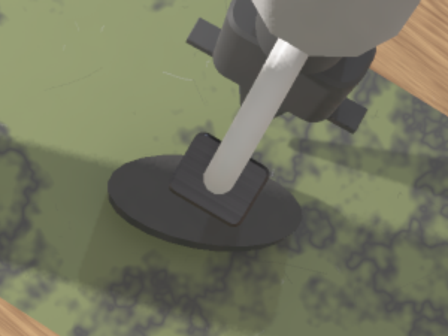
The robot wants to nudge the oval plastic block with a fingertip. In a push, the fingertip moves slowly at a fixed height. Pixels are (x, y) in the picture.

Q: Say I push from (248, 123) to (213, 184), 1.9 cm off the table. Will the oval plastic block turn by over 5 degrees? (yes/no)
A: no
